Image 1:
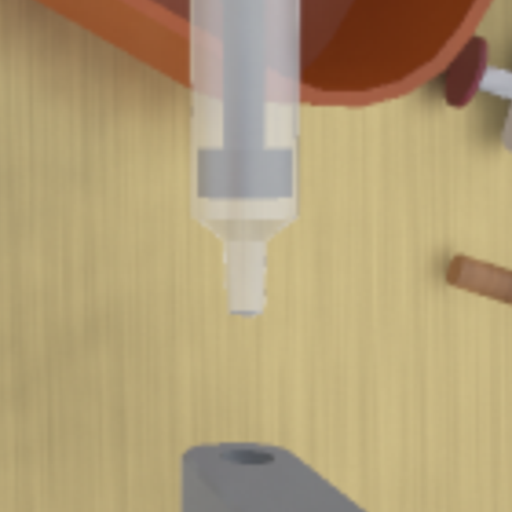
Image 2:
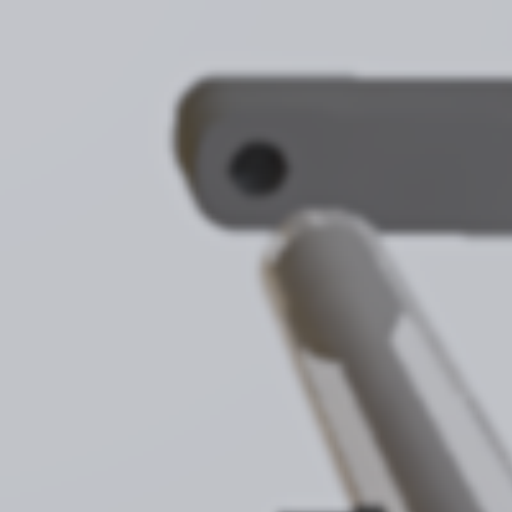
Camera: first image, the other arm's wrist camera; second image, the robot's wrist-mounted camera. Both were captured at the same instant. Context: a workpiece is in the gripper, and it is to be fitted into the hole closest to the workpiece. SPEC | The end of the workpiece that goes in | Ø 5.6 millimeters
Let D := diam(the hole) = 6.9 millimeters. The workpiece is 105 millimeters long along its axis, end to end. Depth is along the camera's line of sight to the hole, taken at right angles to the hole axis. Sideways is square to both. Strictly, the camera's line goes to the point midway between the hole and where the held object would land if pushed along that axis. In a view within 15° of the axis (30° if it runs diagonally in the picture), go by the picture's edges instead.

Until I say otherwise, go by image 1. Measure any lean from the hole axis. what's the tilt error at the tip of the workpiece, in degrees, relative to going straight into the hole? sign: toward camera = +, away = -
+2°
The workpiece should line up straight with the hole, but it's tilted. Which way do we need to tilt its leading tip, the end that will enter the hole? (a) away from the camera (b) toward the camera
a
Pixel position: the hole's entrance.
(247, 457)
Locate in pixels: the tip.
(245, 313)
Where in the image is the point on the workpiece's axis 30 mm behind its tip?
(243, 75)
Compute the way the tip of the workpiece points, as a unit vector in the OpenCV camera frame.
[0.01, 1.00, 0.02]
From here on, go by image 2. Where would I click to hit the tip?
(303, 231)
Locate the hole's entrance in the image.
(258, 169)
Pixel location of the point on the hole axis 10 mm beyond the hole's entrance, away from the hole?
(274, 197)
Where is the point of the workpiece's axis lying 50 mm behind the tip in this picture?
(408, 440)
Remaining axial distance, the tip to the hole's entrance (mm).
18.8 mm
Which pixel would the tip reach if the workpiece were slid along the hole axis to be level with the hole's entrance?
(270, 176)
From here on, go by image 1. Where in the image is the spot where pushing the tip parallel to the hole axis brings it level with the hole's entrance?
(244, 460)
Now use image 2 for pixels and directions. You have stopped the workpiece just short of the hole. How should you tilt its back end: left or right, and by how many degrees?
Right, 2°
